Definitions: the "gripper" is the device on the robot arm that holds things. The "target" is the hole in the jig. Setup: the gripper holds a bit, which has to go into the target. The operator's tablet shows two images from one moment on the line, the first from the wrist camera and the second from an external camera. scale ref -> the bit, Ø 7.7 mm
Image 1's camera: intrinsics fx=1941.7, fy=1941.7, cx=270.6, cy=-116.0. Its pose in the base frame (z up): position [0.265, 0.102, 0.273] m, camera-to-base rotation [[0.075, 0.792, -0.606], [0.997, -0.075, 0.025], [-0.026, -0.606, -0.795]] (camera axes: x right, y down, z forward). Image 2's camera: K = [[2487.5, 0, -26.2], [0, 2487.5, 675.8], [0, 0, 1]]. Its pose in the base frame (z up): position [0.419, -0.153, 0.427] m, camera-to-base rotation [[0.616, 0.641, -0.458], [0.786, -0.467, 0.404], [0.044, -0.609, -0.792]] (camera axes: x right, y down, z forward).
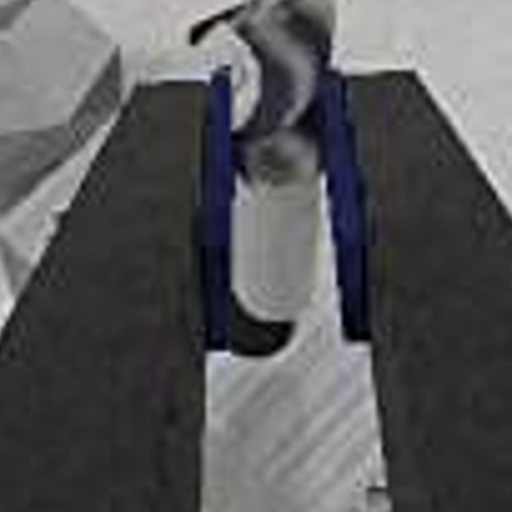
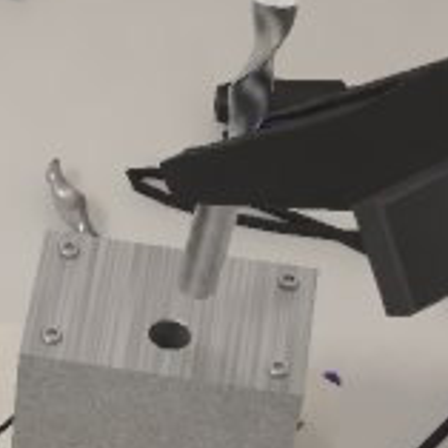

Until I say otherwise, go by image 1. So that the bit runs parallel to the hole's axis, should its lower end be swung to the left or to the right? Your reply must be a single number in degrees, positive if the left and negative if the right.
-2
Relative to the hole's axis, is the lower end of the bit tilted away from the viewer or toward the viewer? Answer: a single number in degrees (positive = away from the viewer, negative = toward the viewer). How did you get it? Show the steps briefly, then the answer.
If it were straight, the bit would be seen about 26° from end-on
It's seen about 21° from end-on
Its top leans 26 - 21 = 5° toward the viewer, so its lower end points away from the viewer
Answer: 5
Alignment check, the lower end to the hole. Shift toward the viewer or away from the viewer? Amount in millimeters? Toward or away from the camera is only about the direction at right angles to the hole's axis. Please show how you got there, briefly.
Image 1: lower end at x=274, y=285, hole at x=255, y=320
Image 2: lower end at x=195, y=286, hole at x=170, y=333
Let g be the gap along the axis, d the offset away from image 1's camera, and s the offset to the right in image 1
s ≈ 2.1 mm
In image 1 it looks 3.1 mm out along the axis: 0.42 g + 0.91 d - 0.01 s = 3.1
In image 2 it looks 9.3 mm out along the axis: 0.72 g + 0.48 d + 0.5 s = 9.3
Solving: g = 13.2 mm, d = -2.7 mm
Answer: away, 2.7 mm
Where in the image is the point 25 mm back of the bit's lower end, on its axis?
x=278, y=180
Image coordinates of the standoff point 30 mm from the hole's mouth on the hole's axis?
x=245, y=177
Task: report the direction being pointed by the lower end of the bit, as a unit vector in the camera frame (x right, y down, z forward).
[-0.01, 0.53, 0.85]
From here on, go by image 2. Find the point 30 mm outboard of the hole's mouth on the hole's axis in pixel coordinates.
x=187, y=216
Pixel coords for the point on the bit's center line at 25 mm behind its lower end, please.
x=222, y=191
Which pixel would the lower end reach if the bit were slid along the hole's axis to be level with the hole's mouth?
x=187, y=337
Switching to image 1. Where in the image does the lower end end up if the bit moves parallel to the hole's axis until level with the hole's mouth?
x=278, y=344
